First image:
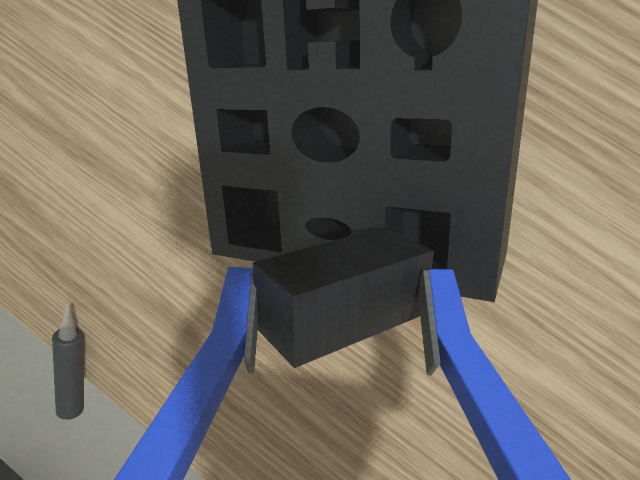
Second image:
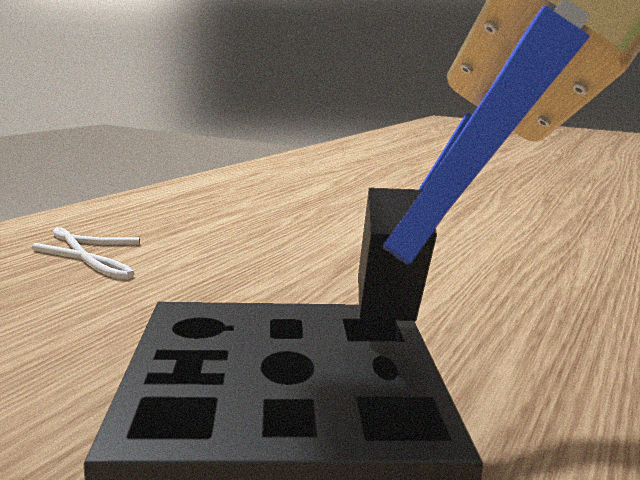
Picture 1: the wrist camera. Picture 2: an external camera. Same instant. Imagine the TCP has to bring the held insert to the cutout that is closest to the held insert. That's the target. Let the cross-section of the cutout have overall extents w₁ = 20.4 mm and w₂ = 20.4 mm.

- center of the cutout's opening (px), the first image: (415, 240)
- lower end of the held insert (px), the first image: (405, 269)
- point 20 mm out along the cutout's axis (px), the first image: (397, 266)
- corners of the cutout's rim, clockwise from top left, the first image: (385, 206), (451, 213), (446, 274), (384, 264)
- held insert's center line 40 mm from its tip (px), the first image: (288, 308)
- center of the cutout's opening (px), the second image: (372, 329)
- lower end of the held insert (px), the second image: (386, 297)
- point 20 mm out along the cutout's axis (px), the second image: (375, 278)
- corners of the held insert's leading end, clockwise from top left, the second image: (358, 274), (412, 276), (416, 321), (359, 319)
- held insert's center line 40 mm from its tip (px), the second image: (400, 221)
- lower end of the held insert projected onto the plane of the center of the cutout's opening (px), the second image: (384, 329)
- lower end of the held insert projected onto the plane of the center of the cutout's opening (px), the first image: (415, 252)
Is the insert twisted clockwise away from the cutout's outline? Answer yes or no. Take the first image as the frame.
Yes
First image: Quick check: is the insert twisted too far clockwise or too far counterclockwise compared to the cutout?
clockwise
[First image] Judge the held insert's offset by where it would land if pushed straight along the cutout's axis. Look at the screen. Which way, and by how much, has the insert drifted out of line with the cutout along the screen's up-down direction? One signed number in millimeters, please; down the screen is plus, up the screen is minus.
+4.3 mm
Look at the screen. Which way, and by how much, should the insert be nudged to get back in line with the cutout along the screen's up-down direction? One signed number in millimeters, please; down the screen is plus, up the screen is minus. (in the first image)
-4.3 mm
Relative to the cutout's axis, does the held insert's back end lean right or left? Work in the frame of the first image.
left
